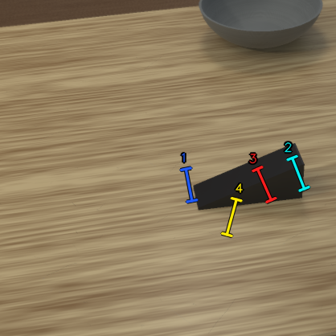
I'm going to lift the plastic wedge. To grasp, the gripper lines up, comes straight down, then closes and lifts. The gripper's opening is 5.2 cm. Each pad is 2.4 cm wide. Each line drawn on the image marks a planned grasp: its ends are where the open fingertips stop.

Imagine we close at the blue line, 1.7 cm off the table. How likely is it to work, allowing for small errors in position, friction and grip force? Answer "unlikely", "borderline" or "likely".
unlikely
